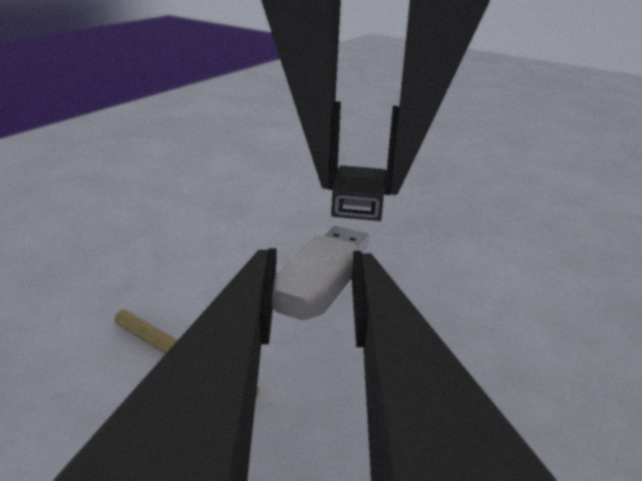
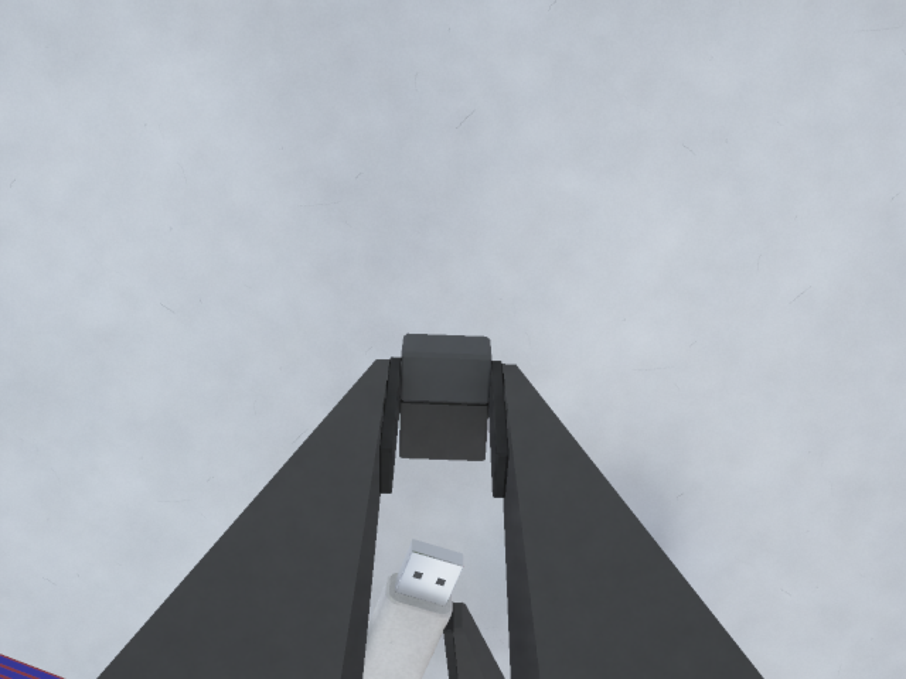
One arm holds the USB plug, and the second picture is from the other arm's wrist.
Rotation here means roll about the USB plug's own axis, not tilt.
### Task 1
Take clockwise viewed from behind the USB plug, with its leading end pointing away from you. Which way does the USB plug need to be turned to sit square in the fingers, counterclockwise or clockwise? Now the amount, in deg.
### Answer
0 deg
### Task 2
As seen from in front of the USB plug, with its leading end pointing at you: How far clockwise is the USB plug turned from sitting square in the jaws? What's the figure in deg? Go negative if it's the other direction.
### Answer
0
